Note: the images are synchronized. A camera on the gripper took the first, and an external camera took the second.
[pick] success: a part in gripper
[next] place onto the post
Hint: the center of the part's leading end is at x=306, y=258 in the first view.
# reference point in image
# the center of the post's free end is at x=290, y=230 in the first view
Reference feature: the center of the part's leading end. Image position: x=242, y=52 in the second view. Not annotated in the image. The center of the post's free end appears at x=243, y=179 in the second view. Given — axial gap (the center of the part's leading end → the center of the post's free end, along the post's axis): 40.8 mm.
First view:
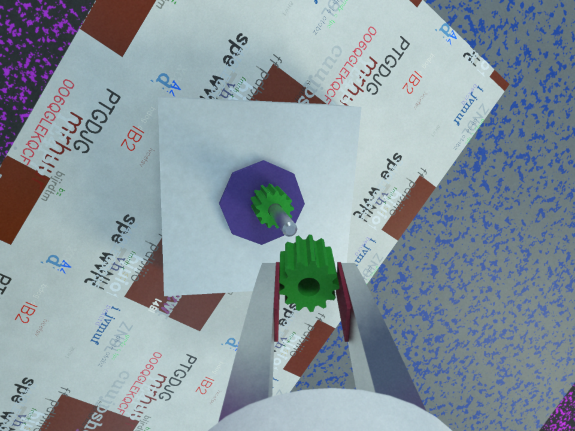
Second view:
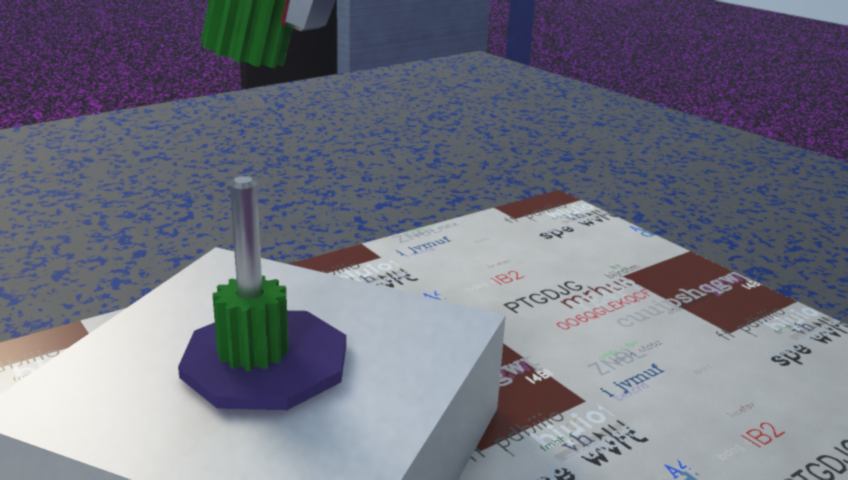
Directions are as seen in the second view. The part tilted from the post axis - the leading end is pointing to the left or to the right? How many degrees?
Left, 15 deg

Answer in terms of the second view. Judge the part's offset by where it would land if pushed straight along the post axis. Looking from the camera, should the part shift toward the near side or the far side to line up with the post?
Far side

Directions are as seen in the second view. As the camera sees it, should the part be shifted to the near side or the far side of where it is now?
the far side

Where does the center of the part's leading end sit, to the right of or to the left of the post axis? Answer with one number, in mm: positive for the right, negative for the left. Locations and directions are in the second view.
2

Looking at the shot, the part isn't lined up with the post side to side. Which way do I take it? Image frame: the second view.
Left

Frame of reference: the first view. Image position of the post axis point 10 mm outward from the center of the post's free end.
x=295, y=236

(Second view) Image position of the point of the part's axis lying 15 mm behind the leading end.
x=253, y=3

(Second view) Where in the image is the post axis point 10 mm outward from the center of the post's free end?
x=241, y=149

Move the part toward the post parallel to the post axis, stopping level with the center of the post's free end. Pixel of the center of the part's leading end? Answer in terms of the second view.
x=250, y=180

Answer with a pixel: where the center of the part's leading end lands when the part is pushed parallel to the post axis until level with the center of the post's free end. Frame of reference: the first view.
x=286, y=230

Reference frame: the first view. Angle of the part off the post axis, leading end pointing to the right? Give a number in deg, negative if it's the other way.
13

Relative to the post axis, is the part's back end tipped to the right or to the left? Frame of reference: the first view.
Left
